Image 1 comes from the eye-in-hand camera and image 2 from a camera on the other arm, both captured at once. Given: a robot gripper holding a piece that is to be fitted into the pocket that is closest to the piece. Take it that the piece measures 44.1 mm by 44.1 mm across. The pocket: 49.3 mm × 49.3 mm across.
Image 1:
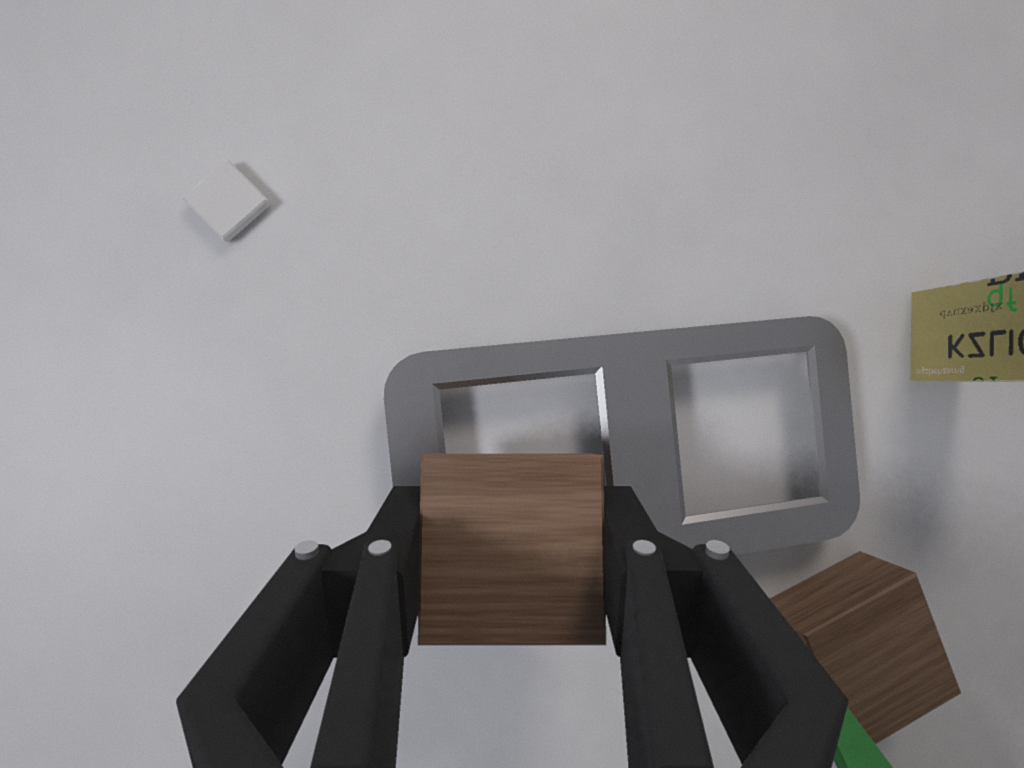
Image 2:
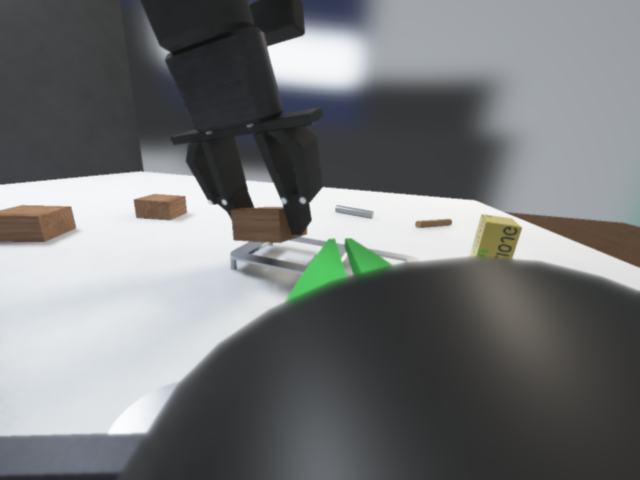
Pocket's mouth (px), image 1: (527, 460)
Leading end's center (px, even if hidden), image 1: (512, 532)
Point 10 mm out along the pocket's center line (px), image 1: (534, 465)
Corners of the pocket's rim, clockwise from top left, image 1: (439, 389), (596, 373), (611, 528), (456, 552)
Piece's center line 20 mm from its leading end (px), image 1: (512, 545)
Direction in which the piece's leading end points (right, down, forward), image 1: [0.00, 0.11, 0.99]
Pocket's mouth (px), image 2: (289, 248)
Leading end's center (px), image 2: (272, 237)
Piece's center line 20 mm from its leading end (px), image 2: (270, 213)
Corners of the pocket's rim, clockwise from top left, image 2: (251, 252), (277, 236), (324, 244), (305, 263)
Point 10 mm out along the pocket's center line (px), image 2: (290, 238)
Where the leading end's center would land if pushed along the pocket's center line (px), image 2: (272, 253)
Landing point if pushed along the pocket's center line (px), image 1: (504, 520)
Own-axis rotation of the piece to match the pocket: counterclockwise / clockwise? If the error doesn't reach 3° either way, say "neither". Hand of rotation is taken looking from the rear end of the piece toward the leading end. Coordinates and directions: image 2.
Counterclockwise
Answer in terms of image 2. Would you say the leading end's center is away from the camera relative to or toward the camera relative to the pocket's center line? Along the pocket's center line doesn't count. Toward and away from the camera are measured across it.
Toward
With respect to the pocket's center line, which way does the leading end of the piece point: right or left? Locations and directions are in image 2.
Right
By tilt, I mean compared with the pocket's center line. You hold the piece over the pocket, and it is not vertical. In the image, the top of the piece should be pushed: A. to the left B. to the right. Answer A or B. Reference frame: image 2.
B
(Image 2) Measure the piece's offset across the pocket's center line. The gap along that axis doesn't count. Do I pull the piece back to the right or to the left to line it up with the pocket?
right
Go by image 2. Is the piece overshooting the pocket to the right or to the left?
left
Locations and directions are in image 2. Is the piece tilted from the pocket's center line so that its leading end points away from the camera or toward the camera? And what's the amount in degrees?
Toward, 10°
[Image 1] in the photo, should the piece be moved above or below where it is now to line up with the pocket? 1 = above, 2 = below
1
